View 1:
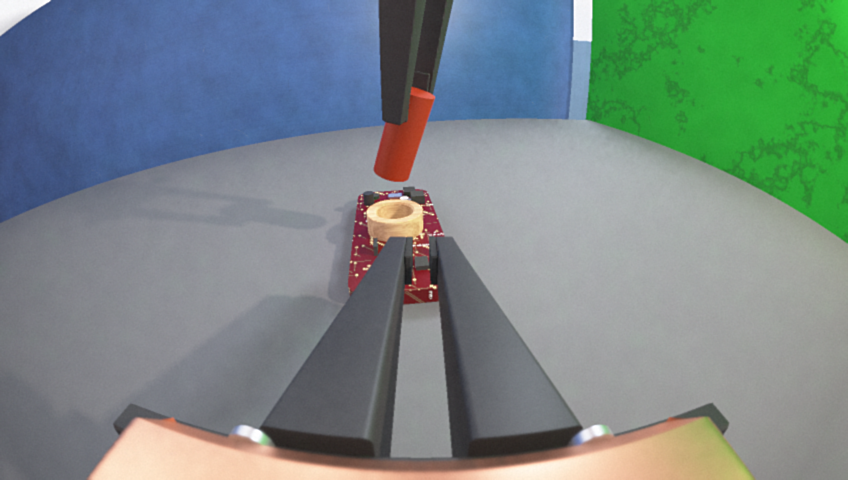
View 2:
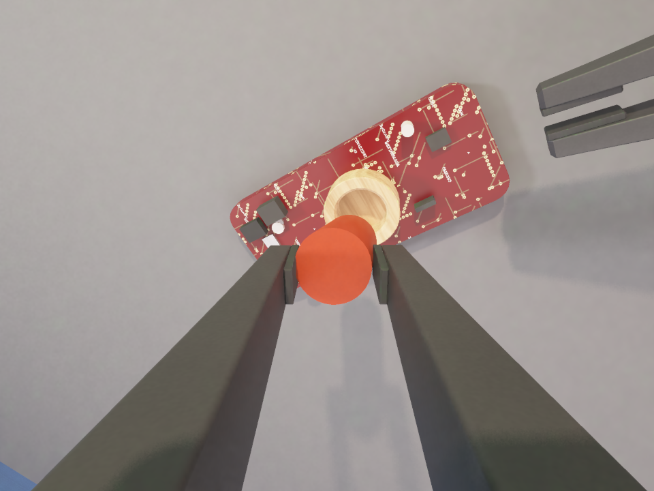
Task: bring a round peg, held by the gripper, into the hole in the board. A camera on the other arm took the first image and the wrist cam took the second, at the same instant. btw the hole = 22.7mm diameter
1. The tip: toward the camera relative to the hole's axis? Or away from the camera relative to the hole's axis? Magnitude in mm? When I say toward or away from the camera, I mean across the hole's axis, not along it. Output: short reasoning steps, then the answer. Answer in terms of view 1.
View 1: tip at [391, 172], hole at [394, 210]
View 2: tip at [349, 241], hole at [361, 214]
Let g be the gap along the axis, d the offset away from view 1's camera, and s the offset to the right in view 1
s ≈ -0.6 mm
In view 1 it looks 22.3 mm out along the axis: 0.91 g + 0.42 d = 22.3
In view 2 it looks -3.0 mm across the axis (right is positive): -0.81 d - 0.59 s = -3.0
Solving: g = 22.6 mm, d = 4.1 mm
Final answer: Away, 4.1 mm
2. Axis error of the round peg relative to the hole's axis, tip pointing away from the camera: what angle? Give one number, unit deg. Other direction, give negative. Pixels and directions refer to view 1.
9
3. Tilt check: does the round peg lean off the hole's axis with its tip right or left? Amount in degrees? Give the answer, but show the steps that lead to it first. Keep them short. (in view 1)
Tip at [391, 172]
50 mm back along its center line: [415, 92]
If it were straight, that would be at [387, 87]
The difference has a component of 27.0 px right
At about 1.86 px/mm, that's 27.0 / 1.86 = 14.5 mm
Its rear end leans asin(14.5 / 50) = 17° that way, so its tip points left
Final answer: Left, 17°
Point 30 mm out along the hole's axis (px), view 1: [391, 162]
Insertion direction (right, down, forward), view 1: [0.02, 0.87, 0.50]
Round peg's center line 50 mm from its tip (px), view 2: [332, 266]
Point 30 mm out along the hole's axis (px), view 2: [356, 245]
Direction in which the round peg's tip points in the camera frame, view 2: [0.14, -0.15, 0.98]
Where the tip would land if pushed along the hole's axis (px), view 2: [353, 219]
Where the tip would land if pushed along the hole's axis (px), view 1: [393, 207]
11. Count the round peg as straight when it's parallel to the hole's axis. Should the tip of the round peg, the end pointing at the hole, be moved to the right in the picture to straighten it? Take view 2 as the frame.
No
